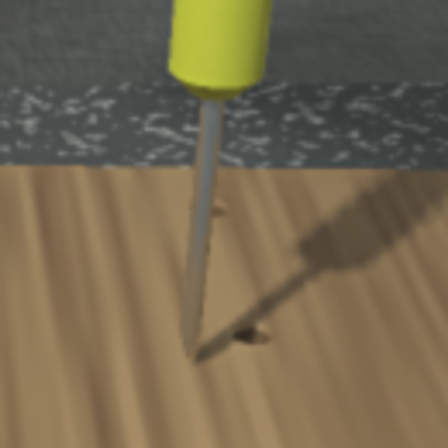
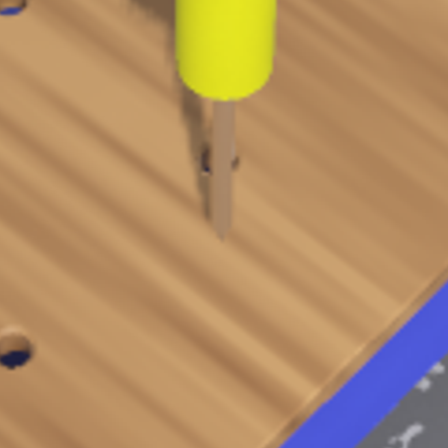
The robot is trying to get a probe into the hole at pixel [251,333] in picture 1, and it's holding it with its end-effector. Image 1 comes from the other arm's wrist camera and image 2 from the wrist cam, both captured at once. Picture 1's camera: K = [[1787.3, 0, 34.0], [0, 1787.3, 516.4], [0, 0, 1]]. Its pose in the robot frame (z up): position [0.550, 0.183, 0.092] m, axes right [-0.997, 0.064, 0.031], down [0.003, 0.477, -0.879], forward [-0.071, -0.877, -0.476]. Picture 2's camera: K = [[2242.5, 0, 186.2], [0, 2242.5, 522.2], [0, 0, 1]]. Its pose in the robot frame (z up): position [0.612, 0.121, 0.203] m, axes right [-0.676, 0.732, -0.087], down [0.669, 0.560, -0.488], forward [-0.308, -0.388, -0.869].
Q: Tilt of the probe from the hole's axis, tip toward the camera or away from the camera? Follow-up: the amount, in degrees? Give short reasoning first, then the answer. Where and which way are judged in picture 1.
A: If it were straight, the probe would be seen about 61° from end-on
It's seen about 61° from end-on
Its rear end leans 61 - 61 = 0°
Final answer: 0°

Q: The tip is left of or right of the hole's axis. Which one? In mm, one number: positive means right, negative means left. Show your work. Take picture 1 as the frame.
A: Tip at (187, 356), hole at (251, 333)
Gap along the axis ≈ 1.4 mm
Pushed straight in, it lands at (186, 369)
Its miss has a component of 61.0 px left
Scale that way ≈ 9.95 px/mm
Offset = 61.0 / 9.95 = 6.1 mm
Final answer: -6.1

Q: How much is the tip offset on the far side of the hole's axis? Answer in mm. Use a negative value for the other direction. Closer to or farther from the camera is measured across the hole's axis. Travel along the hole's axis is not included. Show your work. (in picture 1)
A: Picture 1: tip at (187, 356), hole at (251, 333)
Picture 2: tip at (221, 240), hole at (218, 157)
Let g be the gap along the axis, d the offset away from picture 1's camera, and s the offset to the right in picture 1
s ≈ -6.1 mm
In picture 1 it looks -3.0 mm out along the axis: 0.88 g + 0.48 d + 0.01 s = -3.0
In picture 2 it looks 0.4 mm across the axis (right is positive): -0.6 d + 0.8 s = 0.4
Solving: g = 1.5 mm, d = -8.8 mm
Final answer: -8.8

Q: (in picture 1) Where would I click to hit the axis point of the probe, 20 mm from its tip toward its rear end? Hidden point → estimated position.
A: (206, 168)

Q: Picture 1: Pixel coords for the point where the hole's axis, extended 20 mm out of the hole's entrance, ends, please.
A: (273, 151)

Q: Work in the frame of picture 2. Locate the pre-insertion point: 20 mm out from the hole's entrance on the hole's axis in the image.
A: (220, 36)

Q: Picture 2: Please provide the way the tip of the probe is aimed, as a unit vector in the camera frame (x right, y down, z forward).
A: [0.00, 0.42, 0.91]

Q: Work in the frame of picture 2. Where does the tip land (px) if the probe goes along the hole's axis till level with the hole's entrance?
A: (221, 248)

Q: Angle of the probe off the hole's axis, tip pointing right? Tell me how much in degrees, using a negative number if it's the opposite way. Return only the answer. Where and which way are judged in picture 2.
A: 0
